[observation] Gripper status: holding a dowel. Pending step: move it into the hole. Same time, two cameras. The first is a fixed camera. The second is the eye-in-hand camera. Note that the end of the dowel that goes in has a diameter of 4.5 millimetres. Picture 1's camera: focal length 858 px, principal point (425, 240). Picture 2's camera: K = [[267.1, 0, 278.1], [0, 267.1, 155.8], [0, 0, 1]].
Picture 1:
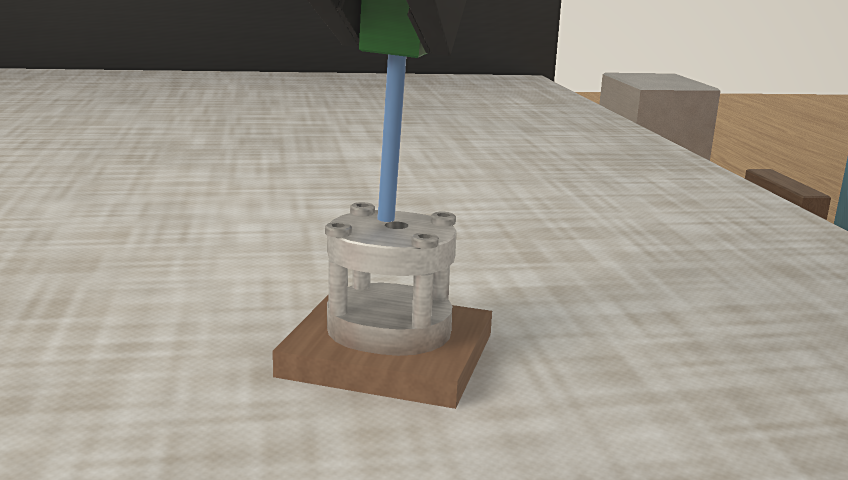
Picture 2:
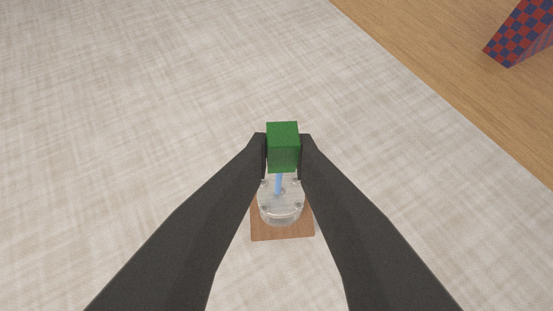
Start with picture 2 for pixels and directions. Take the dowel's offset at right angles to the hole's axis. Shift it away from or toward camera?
Away

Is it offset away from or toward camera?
Toward
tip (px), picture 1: (386, 219)
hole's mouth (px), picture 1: (396, 225)
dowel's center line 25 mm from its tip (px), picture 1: (392, 125)
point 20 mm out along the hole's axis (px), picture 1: (398, 150)
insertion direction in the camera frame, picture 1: [-0.04, 0.94, 0.33]
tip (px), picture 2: (277, 191)
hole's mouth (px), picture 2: (281, 191)
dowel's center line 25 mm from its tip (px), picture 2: (278, 175)
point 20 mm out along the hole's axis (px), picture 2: (281, 179)
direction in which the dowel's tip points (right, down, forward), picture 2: [-0.04, 0.50, 0.87]
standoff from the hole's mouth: 0.16 cm
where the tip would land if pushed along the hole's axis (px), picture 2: (277, 192)
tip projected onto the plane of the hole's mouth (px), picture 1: (385, 224)

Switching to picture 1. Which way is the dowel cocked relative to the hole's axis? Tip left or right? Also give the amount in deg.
2 degrees left
